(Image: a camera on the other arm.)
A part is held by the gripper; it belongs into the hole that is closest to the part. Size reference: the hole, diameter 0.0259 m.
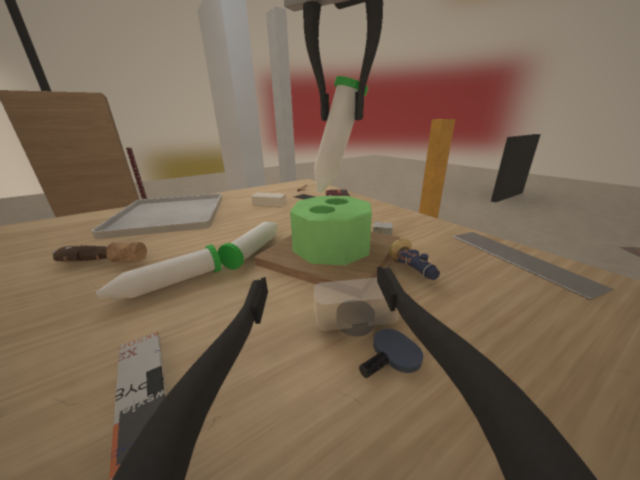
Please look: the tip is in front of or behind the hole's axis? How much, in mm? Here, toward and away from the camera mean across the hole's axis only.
Unclear from this view: somewhere between 8.0 mm in front and 6.0 mm behind. I'd look again from closer, or from another side.

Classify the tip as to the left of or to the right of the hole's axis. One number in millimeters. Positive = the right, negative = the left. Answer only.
-2.6

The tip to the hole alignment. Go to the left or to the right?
Right

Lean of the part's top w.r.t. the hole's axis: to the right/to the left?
Right

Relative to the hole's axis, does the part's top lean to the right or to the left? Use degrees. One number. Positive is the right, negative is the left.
18
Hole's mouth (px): [322, 209]
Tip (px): [319, 191]
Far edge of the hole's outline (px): [322, 205]
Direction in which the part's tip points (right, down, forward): [-0.29, 0.90, 0.33]
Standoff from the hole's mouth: 18.7 mm
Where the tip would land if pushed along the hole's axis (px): [319, 210]
